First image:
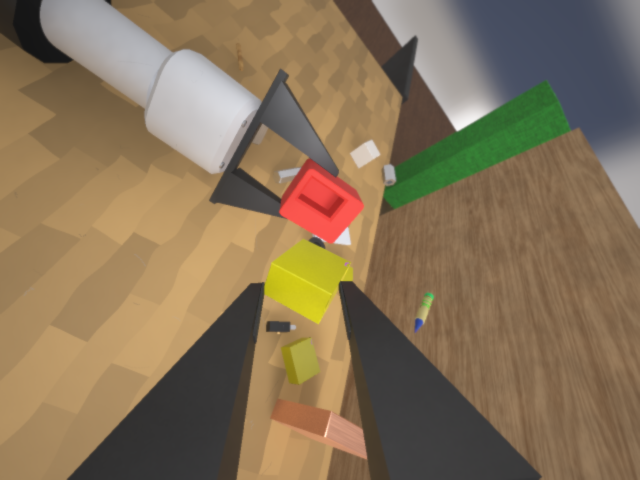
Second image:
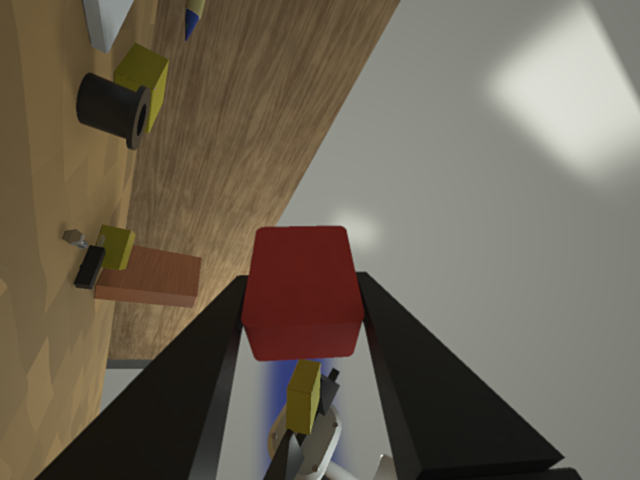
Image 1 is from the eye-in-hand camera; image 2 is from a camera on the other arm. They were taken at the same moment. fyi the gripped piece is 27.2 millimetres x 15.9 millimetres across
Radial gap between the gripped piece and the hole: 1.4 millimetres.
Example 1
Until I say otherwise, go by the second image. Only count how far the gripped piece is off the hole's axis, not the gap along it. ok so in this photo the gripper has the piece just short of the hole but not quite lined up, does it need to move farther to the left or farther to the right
farther to the right
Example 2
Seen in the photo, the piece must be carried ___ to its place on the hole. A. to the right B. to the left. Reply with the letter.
A
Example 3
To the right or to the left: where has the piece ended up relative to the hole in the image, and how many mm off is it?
To the left, 6.2 mm
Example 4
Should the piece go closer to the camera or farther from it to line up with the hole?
Farther
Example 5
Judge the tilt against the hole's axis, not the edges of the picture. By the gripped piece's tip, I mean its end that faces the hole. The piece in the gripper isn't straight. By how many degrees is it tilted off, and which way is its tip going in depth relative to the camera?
27°, tip away from the camera
